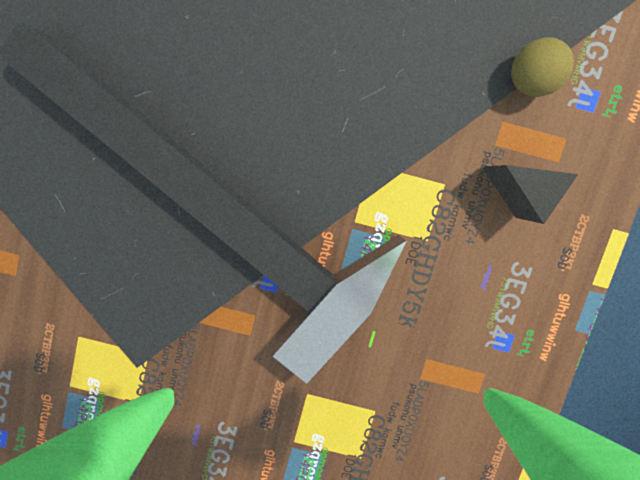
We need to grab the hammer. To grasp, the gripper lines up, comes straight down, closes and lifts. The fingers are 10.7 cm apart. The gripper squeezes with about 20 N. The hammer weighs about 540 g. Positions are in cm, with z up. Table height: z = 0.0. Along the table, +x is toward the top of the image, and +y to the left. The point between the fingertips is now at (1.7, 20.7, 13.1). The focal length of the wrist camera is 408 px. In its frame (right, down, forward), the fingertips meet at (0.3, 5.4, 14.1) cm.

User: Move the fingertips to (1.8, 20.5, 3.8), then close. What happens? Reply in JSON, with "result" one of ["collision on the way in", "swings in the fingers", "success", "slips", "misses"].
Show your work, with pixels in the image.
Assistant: Open fingertips: (236, 308) and (424, 307)
Their height above the table: 3.8 cm
Way in: clear.
Between the pads: nothing. They close 1.1 cm short of it.
Answer: {"result": "misses"}

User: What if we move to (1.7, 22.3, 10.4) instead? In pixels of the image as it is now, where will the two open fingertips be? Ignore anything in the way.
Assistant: (160, 361) and (420, 361)

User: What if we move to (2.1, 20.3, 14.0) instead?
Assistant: (175, 399) and (509, 399)

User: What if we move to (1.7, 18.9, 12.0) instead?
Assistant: (231, 382) and (521, 382)

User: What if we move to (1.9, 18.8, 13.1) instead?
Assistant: (228, 391) and (540, 391)

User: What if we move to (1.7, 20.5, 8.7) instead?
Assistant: (213, 345) and (450, 345)

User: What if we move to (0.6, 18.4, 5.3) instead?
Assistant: (269, 338) and (469, 337)

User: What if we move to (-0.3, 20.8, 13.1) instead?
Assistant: (175, 448) and (478, 449)
